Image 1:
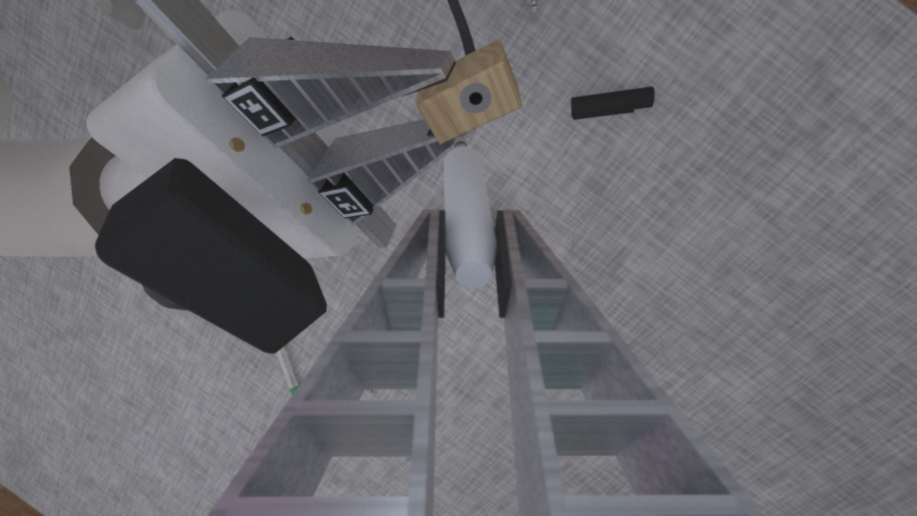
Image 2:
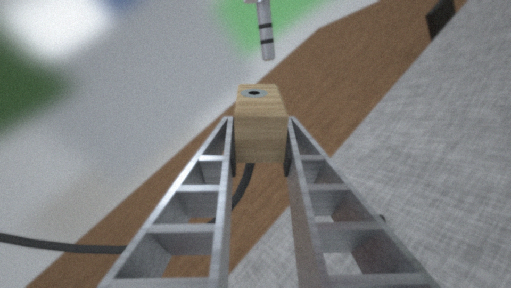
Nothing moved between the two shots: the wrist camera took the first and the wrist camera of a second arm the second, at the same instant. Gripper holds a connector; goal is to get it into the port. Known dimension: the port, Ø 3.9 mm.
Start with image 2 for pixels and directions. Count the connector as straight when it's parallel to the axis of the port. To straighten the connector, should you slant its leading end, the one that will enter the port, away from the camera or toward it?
away
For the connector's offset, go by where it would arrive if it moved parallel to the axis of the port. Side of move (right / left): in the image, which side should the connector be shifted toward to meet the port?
Left
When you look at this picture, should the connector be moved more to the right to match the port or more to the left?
left
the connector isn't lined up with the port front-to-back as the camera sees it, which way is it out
forward, toward the camera
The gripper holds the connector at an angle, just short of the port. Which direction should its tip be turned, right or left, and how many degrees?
Left, 9 degrees
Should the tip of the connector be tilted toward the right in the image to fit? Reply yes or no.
no
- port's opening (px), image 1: (475, 98)
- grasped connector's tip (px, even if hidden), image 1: (460, 141)
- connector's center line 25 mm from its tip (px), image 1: (464, 185)
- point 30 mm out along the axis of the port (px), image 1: (480, 162)
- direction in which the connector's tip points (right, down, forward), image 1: [-0.04, -0.63, 0.78]
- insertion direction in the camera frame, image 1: [-0.01, -0.76, 0.65]
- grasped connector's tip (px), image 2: (269, 60)
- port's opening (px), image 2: (254, 92)
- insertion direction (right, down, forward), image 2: [-0.01, 0.85, 0.53]
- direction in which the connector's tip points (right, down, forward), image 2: [0.14, 0.89, 0.43]
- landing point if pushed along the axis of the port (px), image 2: (267, 100)
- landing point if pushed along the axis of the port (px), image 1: (459, 120)
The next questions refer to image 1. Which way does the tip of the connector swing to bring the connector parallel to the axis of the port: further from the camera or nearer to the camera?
nearer
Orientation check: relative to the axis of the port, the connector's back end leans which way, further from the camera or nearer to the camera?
nearer
